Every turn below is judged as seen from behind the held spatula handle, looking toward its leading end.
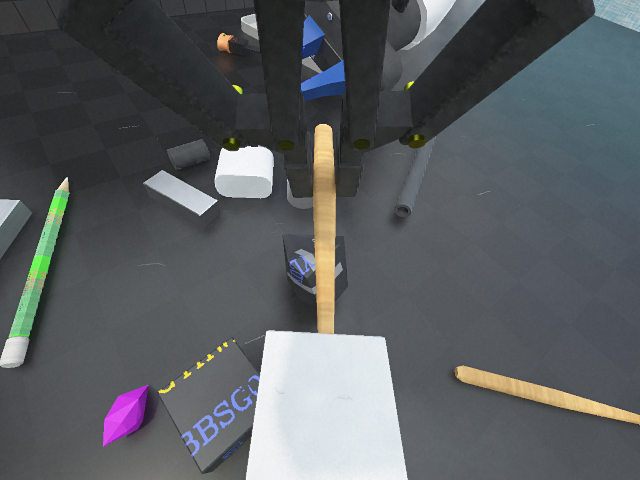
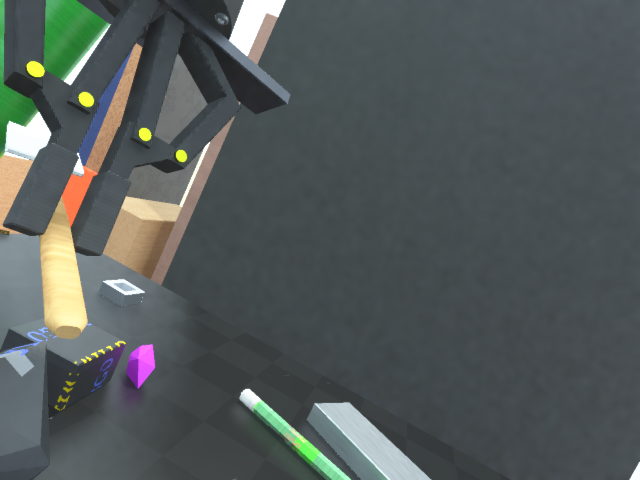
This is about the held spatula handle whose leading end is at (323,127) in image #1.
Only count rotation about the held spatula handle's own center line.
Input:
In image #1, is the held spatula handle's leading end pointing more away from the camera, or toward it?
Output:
Away
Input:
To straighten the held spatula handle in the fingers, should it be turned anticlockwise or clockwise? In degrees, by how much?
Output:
7.5° anticlockwise
